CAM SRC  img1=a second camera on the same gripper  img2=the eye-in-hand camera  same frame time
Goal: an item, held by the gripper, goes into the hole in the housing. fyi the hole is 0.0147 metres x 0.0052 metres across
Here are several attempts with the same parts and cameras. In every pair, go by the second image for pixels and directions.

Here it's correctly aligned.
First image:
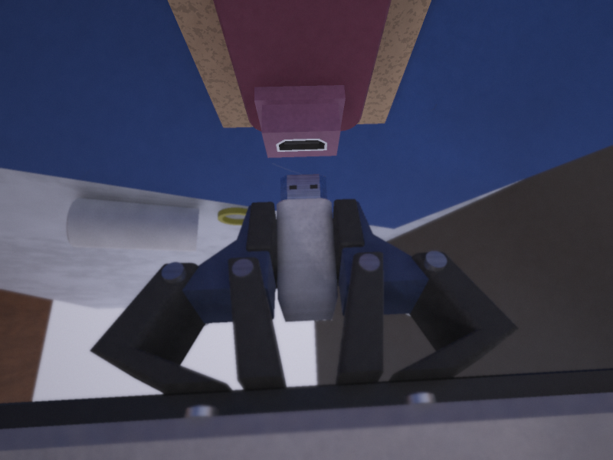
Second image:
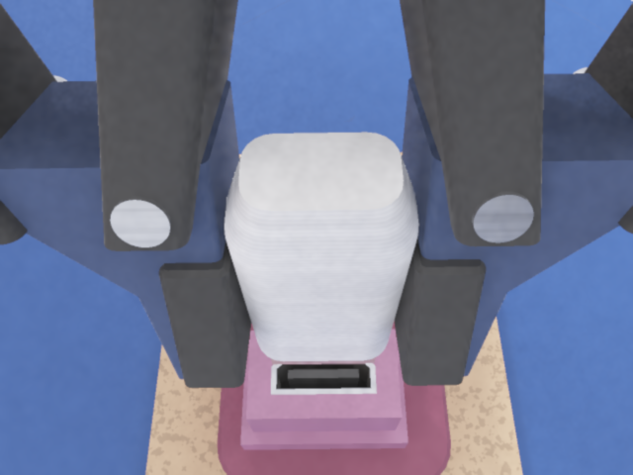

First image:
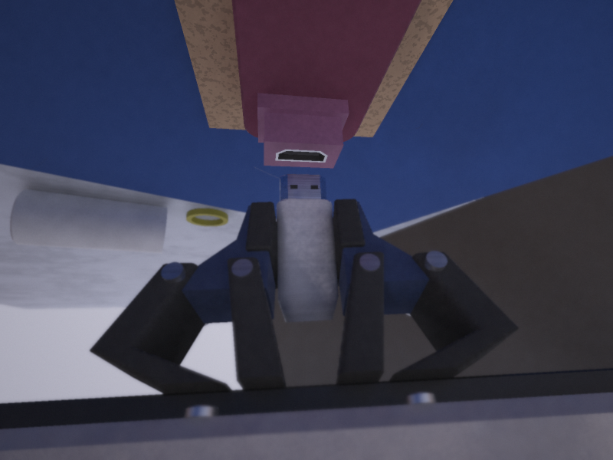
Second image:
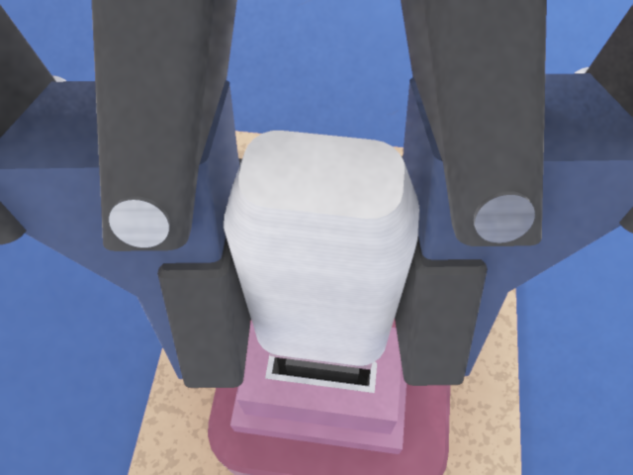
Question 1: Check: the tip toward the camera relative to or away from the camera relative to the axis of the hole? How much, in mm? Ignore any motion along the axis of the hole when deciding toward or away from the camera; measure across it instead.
0.0 mm
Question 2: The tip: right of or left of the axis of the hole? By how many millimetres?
0.0 mm
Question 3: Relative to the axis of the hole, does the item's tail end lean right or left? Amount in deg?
0°
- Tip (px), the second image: [322, 347]
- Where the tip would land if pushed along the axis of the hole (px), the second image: [322, 363]
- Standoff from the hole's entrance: 7.5 mm

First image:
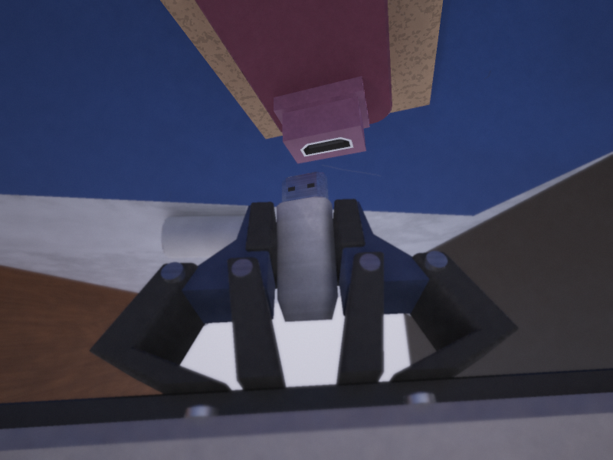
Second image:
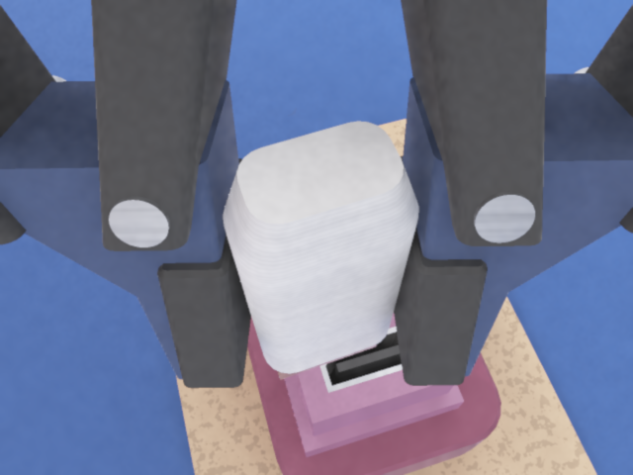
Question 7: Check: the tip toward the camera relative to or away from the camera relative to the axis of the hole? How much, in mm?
Toward, 2.9 mm
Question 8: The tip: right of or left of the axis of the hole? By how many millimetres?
Left, 7.2 mm
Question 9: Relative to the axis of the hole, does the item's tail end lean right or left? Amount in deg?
0°
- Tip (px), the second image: [323, 348]
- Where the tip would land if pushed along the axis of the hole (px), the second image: [323, 368]
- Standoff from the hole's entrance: 9.6 mm
